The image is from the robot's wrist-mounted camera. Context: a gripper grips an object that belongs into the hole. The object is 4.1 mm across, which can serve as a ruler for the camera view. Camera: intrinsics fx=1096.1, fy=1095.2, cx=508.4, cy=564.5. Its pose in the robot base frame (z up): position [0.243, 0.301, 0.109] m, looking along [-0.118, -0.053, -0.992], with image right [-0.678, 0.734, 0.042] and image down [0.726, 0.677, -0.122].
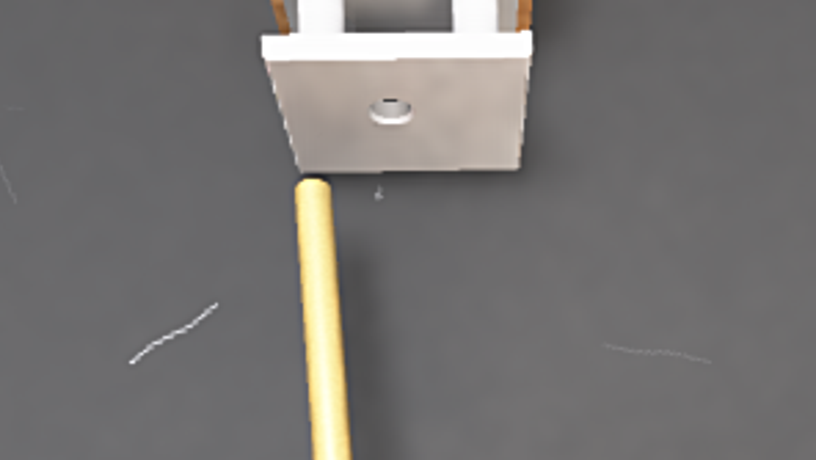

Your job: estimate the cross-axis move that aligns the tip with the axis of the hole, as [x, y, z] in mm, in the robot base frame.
[-6.3, 6.3, -0.3]
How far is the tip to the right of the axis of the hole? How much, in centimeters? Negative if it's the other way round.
-0.90
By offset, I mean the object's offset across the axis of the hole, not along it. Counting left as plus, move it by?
-9.0 mm
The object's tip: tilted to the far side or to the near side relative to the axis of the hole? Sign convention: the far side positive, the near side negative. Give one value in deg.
8
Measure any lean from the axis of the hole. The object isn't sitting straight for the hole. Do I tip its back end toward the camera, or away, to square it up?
Away
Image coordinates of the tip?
[312, 186]
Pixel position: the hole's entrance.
[391, 112]
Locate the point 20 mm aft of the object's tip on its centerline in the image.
[324, 348]
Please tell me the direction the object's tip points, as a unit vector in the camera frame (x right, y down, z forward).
[-0.11, -0.96, 0.25]
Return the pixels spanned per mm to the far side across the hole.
4.7
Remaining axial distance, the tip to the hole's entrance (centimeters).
0.88 cm
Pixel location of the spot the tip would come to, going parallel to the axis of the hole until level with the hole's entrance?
[311, 112]
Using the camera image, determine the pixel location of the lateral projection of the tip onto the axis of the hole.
[393, 185]
